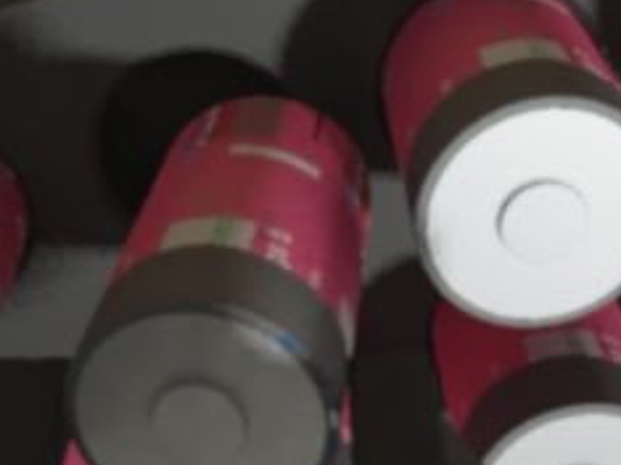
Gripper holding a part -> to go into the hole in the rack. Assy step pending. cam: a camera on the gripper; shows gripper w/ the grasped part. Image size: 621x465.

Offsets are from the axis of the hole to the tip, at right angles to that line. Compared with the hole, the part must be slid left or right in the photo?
Left
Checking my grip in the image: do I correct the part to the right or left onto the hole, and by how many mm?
Left, 11 mm
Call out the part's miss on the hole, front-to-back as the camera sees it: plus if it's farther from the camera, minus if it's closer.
+2 mm
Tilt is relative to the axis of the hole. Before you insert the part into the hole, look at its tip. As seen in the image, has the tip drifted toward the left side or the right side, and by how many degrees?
The right side, 8 degrees
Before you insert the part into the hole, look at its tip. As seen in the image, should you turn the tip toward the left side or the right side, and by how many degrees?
The left side, 8 degrees
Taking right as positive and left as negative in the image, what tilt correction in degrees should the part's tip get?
-8°
